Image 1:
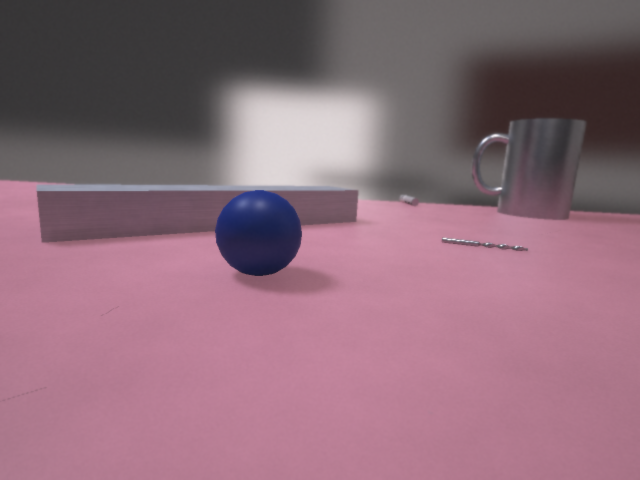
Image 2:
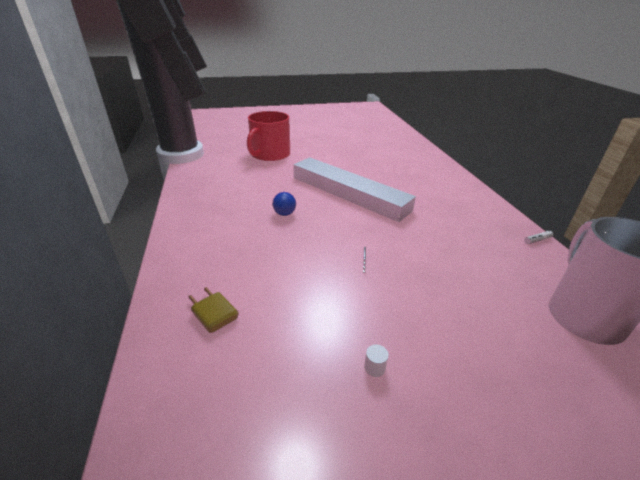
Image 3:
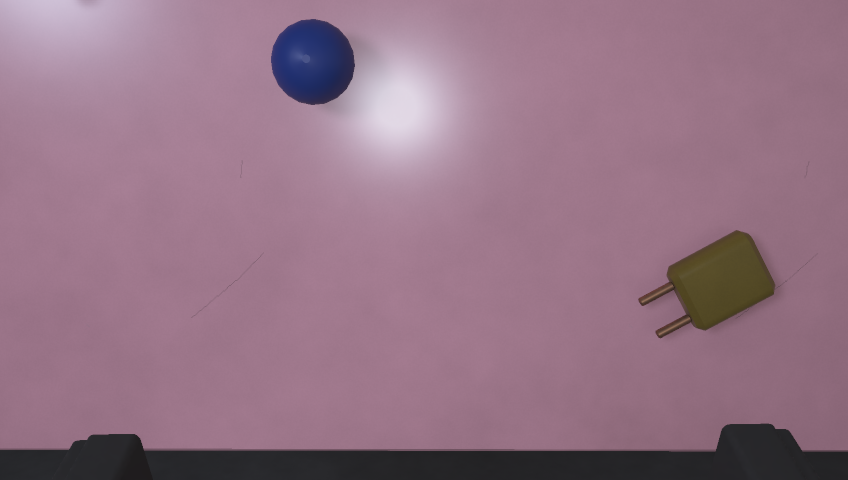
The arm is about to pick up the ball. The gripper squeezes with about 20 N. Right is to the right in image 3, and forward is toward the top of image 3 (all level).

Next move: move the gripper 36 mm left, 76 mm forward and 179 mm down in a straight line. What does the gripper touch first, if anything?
Nothing
